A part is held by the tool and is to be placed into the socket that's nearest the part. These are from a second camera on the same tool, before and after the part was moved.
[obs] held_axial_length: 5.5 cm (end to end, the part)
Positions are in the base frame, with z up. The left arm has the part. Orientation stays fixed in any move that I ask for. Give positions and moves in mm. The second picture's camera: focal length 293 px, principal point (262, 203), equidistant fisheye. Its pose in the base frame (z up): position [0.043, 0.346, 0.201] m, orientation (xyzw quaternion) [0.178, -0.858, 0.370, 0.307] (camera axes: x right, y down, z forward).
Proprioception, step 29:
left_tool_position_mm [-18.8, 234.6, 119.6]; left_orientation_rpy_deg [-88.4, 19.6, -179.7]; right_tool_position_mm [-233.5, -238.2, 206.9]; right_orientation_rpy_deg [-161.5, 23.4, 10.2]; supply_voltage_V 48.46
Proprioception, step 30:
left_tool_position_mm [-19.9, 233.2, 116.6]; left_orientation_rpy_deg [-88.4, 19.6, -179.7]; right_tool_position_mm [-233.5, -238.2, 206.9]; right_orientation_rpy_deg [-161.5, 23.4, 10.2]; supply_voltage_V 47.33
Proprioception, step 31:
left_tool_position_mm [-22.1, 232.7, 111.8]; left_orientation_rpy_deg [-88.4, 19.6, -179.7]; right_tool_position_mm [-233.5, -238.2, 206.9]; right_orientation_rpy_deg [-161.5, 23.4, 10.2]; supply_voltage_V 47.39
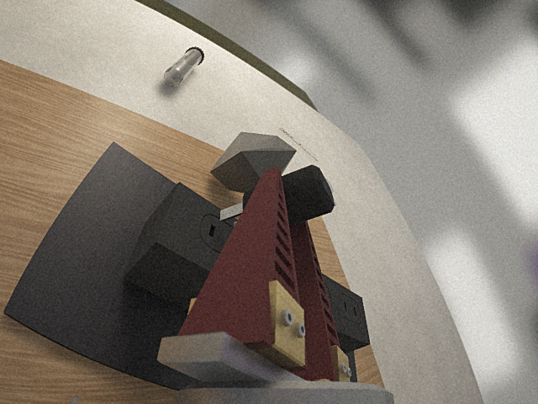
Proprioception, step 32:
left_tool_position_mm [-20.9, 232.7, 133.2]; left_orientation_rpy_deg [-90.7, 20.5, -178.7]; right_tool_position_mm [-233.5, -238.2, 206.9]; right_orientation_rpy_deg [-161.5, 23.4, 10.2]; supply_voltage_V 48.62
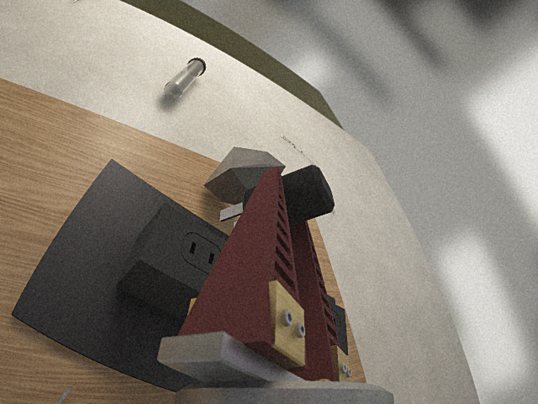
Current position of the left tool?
[-20.9, 232.7, 133.2]
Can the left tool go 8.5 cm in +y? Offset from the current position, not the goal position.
[0.0, 85.0, 0.0]
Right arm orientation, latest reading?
[-161.5, 23.4, 10.2]
